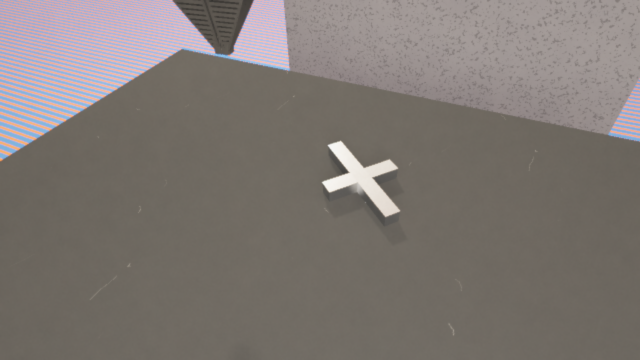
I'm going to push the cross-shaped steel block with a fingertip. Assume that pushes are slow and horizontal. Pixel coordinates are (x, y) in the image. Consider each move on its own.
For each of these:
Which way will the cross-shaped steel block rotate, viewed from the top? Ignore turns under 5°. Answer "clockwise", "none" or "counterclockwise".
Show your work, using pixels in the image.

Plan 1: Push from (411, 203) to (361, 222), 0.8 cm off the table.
Center of mass: (360, 180)
Looking along the push, its line passes 4.7 cm left of the center of mass.
Pushing on the left turns it clockwise.
Answer: clockwise

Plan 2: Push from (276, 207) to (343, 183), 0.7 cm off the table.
Center of mass: (360, 180)
Looking along the push, its line passes 0.2 cm left of the center of mass.
That leaves almost no lever to turn it.
Answer: none

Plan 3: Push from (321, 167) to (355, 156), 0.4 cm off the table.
Center of mass: (360, 180)
Looking along the push, its line passes 3.5 cm left of the center of mass.
Pushing on the left turns it clockwise.
Answer: clockwise
